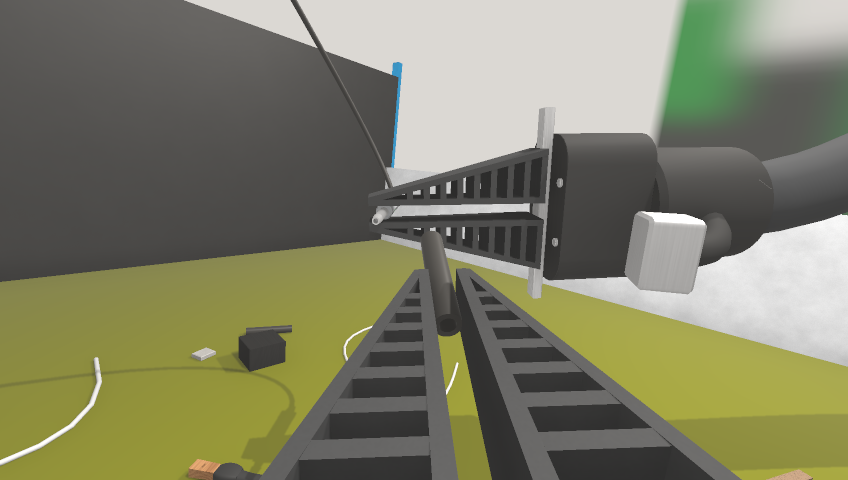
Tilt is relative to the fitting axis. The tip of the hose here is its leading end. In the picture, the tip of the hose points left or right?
left

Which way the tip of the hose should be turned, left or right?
It should be turned to the right.

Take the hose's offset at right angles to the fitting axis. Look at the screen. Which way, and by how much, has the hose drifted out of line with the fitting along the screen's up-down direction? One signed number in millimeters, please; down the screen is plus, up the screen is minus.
+1.7 mm

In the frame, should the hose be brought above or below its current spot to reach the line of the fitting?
Above

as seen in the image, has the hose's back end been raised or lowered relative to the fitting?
it's been lowered.

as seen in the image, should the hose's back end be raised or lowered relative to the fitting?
it should be raised.

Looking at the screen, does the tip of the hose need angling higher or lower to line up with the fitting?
Lower

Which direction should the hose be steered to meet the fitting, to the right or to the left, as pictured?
It should be steered to the left.

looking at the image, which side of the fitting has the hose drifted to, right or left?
right
